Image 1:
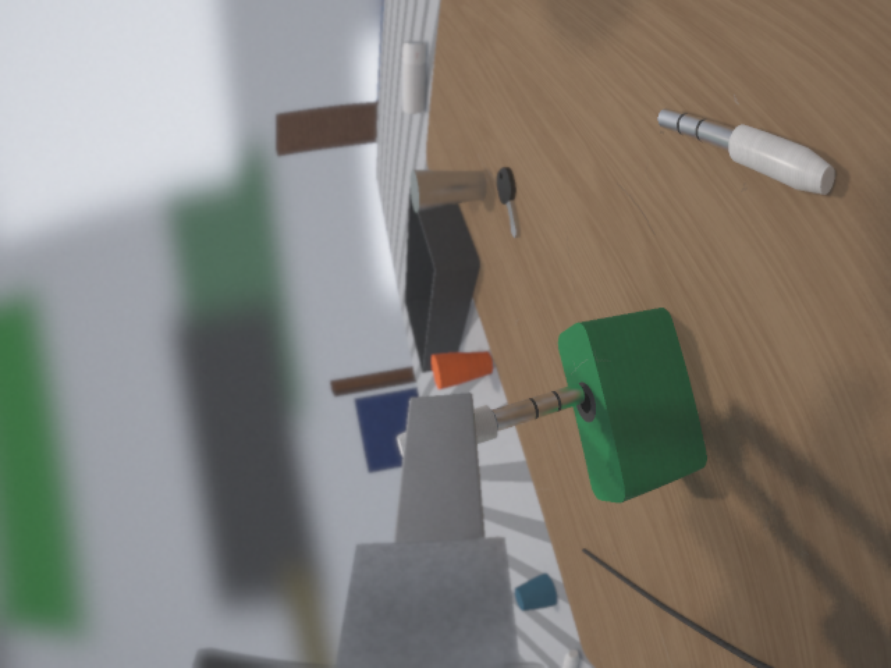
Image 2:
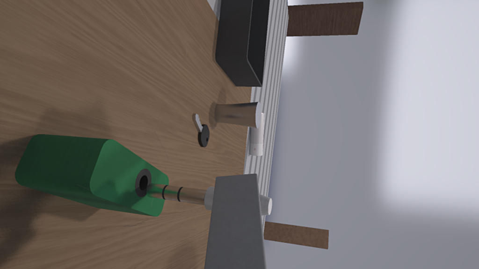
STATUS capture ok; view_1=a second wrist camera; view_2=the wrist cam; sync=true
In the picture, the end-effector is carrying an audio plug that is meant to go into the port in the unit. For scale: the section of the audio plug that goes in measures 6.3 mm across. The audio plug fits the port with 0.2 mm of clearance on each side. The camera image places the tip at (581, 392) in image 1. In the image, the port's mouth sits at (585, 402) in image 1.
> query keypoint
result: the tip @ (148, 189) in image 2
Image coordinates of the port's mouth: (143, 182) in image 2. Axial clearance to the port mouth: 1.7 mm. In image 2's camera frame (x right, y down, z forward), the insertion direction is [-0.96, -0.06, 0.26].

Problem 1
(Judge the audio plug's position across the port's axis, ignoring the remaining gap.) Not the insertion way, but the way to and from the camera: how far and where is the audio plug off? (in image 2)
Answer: 2.6 mm too far from the camera
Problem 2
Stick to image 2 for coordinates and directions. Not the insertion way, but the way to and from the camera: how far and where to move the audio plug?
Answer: 2.6 mm closer to the camera
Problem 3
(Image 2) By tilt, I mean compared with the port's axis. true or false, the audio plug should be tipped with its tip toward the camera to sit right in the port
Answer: true
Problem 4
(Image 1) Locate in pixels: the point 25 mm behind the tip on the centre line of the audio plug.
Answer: (506, 416)
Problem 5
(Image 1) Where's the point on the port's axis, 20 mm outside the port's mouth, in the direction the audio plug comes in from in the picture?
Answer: (526, 417)
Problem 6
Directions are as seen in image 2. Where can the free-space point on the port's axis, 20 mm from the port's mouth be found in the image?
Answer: (184, 187)
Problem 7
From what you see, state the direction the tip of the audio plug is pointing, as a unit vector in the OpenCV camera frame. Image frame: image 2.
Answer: [-0.94, -0.05, 0.33]
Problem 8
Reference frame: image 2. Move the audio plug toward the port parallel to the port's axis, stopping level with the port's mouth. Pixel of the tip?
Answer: (145, 189)
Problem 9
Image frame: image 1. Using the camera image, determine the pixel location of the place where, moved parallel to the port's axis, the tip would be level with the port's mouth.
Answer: (586, 391)
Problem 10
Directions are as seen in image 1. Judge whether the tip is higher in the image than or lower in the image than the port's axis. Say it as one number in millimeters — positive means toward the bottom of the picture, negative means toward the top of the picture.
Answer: -3.2
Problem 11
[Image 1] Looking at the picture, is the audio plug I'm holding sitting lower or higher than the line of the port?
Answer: higher
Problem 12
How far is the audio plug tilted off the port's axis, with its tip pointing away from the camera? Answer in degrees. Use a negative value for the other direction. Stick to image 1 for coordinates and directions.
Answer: 2
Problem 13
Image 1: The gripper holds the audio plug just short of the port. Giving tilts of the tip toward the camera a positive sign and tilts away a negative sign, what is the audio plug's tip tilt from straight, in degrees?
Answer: -2°
